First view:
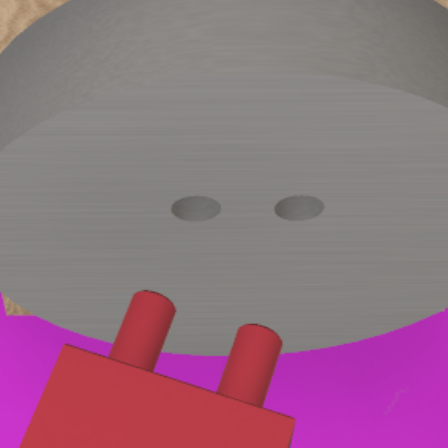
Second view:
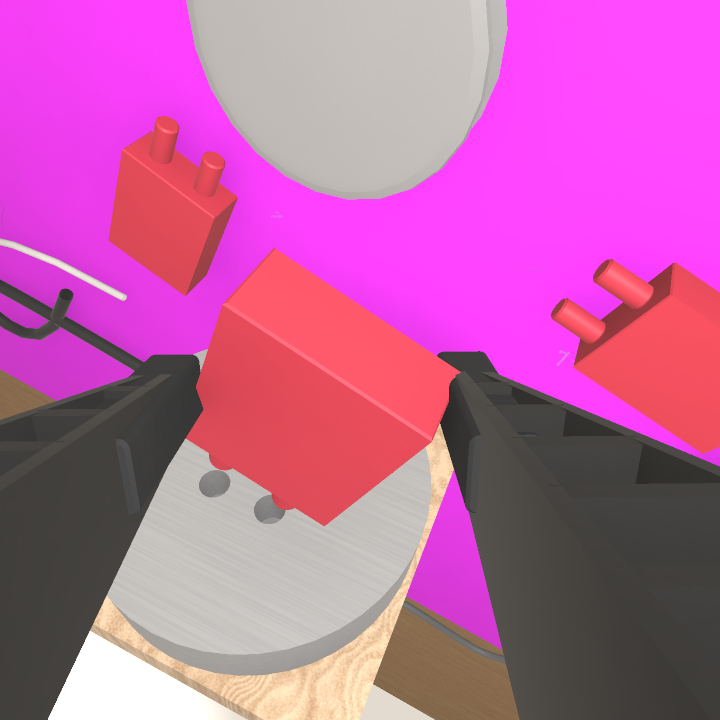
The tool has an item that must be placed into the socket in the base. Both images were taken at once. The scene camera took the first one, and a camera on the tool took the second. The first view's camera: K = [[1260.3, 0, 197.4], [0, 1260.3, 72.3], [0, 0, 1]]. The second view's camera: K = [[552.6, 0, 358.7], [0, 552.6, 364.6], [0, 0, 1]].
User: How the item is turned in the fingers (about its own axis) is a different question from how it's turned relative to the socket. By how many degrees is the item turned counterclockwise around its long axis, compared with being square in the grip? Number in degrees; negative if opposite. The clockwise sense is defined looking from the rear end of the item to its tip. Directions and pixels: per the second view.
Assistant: -26
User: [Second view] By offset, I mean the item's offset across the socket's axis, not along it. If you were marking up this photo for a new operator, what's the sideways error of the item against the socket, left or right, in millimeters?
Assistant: Right, 4 mm
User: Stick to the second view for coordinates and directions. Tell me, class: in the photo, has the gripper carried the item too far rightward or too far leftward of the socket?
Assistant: It has carried it too far rightward.
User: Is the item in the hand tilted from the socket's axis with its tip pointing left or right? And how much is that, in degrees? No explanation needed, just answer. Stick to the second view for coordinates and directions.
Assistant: left, 15°
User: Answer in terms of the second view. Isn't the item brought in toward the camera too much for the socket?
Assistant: Yes
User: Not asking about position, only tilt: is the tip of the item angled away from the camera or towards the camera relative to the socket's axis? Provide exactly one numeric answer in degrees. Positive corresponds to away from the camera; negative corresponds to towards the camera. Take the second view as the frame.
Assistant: 13
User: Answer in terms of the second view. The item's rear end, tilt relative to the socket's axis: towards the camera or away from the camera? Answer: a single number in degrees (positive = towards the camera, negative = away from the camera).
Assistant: 13
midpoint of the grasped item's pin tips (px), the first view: x=208, y=317
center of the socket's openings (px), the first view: x=247, y=208
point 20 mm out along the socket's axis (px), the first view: x=253, y=318
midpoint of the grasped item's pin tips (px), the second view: x=255, y=476
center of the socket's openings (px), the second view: x=241, y=496
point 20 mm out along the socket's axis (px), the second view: x=235, y=458
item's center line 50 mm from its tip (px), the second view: x=324, y=376
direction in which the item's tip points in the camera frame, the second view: [-0.38, 0.49, 0.79]
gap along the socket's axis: 21 mm
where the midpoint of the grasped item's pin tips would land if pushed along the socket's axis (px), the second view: x=260, y=515
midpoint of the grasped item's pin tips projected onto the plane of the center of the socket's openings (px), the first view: x=205, y=200
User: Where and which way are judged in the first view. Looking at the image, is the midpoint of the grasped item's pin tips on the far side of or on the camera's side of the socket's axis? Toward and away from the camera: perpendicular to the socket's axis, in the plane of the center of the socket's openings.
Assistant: camera's side
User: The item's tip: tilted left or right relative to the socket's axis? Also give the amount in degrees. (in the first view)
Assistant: right, 20°
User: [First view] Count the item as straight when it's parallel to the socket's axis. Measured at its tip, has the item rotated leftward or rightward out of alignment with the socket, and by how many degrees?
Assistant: Rightward, 20°
